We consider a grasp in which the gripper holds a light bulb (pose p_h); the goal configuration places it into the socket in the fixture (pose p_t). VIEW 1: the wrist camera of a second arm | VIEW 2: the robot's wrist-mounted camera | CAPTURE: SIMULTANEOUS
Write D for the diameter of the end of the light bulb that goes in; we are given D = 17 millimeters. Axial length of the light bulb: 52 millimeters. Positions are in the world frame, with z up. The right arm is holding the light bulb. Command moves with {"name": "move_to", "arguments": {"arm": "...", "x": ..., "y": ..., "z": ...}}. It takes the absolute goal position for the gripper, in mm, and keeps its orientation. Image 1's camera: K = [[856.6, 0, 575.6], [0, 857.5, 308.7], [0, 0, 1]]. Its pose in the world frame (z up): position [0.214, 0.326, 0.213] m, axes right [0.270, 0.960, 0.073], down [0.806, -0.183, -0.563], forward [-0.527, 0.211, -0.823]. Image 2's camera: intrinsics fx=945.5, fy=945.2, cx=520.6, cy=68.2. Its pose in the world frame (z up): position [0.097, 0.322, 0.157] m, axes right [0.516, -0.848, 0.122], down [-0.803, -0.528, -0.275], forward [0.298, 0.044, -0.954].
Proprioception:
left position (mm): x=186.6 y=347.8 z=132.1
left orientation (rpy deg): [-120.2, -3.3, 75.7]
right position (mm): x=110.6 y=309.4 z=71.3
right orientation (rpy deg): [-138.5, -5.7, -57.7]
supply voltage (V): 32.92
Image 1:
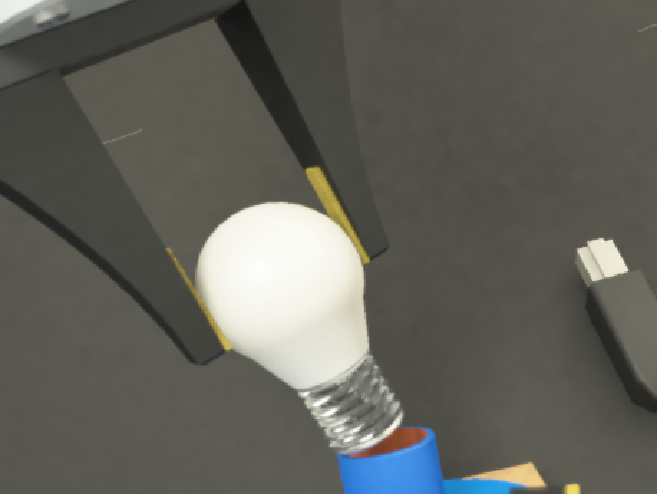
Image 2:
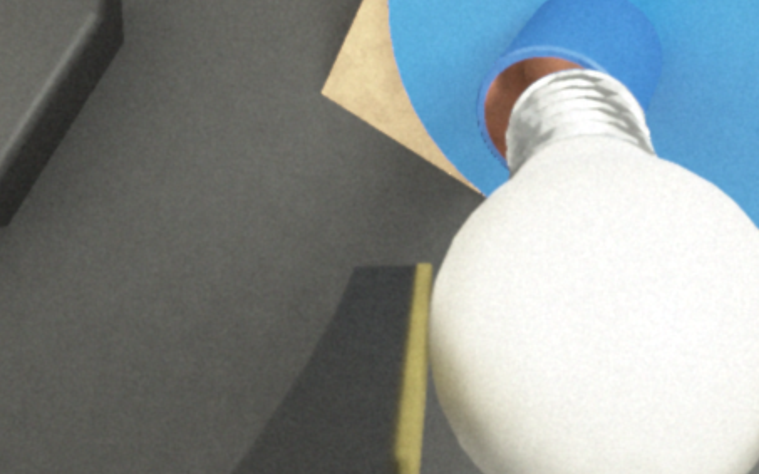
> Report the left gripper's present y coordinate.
347.8 mm

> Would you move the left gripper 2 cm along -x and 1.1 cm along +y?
{"name": "move_to", "arguments": {"arm": "left", "x": 166.6, "y": 358.8, "z": 132.1}}
